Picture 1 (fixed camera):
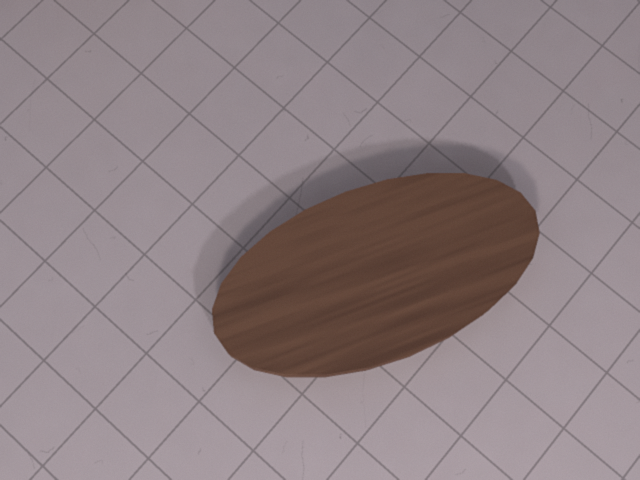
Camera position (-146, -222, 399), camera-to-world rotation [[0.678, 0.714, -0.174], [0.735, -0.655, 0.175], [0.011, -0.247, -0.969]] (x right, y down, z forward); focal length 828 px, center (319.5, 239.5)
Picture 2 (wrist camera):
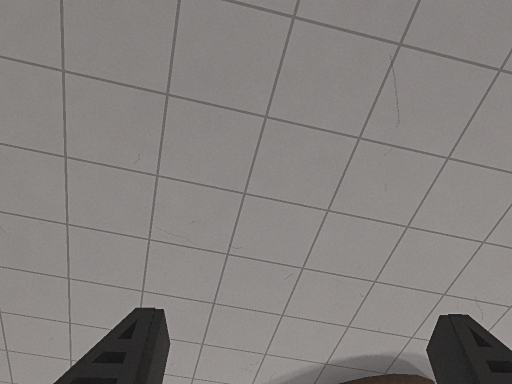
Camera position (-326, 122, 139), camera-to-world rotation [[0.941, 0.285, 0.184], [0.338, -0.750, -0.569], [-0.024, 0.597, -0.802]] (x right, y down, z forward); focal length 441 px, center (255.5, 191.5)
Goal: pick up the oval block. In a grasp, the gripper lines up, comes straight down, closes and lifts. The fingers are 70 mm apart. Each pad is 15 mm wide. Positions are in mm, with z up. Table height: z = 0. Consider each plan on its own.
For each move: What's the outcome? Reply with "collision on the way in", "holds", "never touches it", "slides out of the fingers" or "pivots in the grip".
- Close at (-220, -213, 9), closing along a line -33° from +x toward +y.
slides out of the fingers
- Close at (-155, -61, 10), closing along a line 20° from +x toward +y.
collision on the way in
